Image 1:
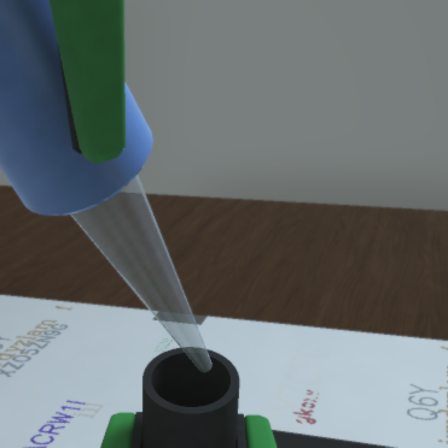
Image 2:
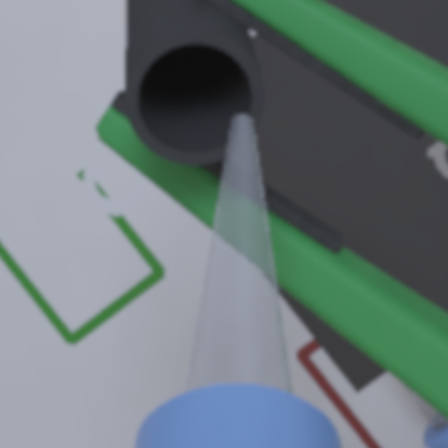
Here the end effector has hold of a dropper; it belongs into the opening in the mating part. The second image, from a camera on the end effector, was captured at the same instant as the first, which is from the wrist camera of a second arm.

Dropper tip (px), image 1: (205, 366)
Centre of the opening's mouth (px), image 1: (191, 378)
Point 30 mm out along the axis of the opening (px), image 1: (195, 228)
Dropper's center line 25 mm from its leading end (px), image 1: (144, 262)
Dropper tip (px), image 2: (242, 121)
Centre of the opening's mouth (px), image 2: (195, 98)
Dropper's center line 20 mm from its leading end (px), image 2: (240, 252)
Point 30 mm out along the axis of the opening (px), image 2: (206, 190)
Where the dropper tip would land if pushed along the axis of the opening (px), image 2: (238, 103)
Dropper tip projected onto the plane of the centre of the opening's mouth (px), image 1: (204, 398)
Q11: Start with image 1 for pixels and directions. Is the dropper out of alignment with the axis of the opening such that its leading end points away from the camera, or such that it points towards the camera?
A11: Away
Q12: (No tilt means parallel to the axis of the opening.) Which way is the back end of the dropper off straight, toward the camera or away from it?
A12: Toward the camera, by 11°.
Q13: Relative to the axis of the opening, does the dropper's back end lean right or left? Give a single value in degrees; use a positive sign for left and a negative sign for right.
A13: 23
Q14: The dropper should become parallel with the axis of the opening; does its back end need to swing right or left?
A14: Right
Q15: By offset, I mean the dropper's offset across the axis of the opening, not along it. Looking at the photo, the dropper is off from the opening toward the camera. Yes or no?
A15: Yes
